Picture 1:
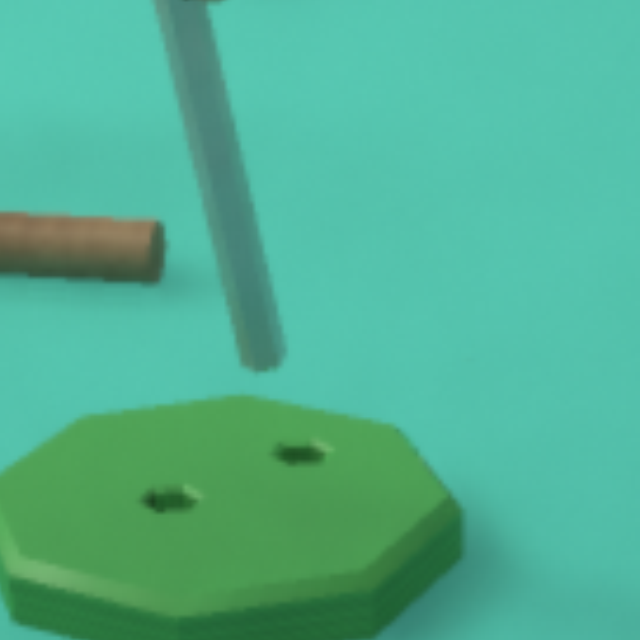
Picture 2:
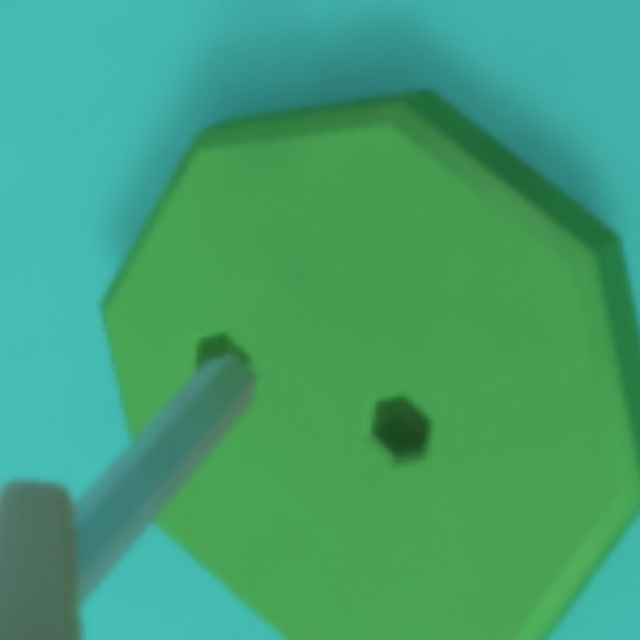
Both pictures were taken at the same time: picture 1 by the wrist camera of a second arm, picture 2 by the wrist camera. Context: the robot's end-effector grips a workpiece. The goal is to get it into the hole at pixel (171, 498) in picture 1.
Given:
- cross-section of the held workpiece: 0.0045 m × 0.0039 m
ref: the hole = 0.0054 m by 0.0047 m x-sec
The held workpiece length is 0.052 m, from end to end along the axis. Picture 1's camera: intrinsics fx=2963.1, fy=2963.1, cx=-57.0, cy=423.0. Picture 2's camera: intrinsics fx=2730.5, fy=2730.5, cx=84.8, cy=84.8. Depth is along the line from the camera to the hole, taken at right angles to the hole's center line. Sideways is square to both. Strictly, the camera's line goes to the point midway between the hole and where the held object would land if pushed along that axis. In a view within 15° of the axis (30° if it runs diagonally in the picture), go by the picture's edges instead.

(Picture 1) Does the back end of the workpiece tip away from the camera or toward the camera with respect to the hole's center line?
toward
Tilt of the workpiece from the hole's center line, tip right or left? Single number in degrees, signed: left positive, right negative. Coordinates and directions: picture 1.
-10
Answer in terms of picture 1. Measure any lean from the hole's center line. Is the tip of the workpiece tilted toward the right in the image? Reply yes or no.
yes
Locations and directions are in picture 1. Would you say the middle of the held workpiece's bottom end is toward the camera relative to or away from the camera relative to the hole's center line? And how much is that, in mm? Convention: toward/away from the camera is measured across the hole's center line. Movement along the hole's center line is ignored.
0 mm
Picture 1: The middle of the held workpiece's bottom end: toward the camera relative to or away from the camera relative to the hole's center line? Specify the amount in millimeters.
0 mm
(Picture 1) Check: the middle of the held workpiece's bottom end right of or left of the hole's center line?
right
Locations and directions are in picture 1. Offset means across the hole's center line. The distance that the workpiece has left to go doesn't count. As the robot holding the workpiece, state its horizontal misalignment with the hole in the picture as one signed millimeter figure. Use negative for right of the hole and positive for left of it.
-9 mm
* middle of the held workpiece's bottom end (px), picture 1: (265, 361)
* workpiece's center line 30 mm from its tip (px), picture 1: (200, 87)
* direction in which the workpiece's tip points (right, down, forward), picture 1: [0.25, 0.80, 0.54]
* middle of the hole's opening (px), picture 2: (396, 428)
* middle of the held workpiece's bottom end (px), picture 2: (230, 381)
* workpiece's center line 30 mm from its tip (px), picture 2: (98, 530)
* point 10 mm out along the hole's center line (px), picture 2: (335, 468)
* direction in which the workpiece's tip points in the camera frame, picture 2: [0.33, -0.22, 0.92]
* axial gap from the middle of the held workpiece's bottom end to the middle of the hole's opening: 14 mm
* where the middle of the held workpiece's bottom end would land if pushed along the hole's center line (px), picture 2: (323, 328)
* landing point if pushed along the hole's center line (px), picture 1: (269, 496)
